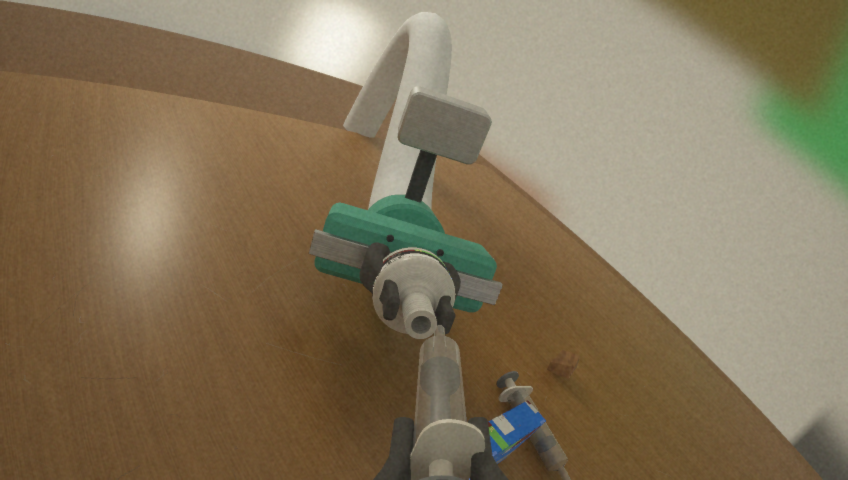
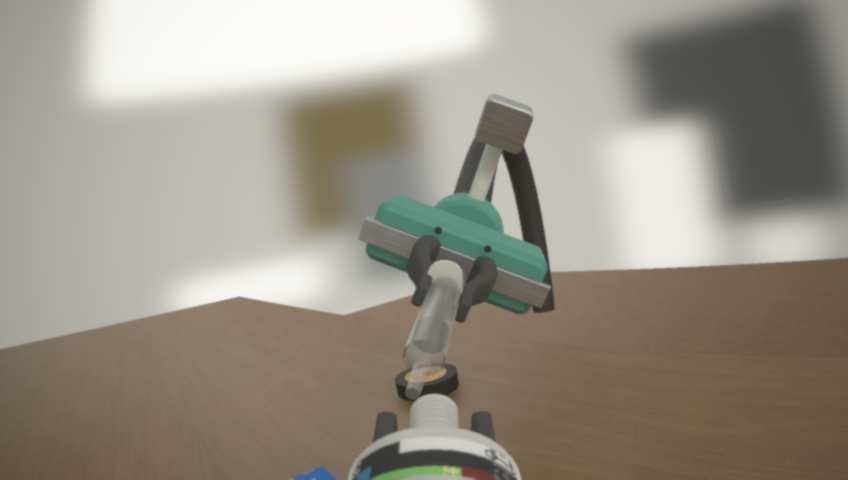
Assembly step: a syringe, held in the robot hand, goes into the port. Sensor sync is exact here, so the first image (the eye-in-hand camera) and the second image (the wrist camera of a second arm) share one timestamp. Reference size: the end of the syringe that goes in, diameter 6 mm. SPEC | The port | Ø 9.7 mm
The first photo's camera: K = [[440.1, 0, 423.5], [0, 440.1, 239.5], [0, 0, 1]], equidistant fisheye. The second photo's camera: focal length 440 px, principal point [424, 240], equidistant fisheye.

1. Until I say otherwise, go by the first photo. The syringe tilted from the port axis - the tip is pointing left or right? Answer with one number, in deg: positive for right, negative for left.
7
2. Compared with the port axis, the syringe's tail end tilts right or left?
left
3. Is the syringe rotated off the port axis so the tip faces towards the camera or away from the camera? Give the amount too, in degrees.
4 degrees away
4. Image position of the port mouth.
[421, 324]
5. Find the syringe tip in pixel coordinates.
[439, 329]
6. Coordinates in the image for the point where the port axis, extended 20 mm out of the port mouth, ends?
[426, 345]
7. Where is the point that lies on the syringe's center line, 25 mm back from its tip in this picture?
[439, 354]
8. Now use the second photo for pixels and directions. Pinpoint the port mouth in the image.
[434, 412]
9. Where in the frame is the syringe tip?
[412, 393]
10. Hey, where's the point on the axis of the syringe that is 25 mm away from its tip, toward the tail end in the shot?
[424, 356]
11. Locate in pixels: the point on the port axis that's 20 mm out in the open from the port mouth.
[434, 378]
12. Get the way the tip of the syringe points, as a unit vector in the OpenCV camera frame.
[-0.16, 0.27, -0.95]
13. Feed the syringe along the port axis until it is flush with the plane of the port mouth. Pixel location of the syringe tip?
[411, 405]
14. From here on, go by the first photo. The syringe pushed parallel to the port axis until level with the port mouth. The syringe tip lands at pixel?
[437, 323]
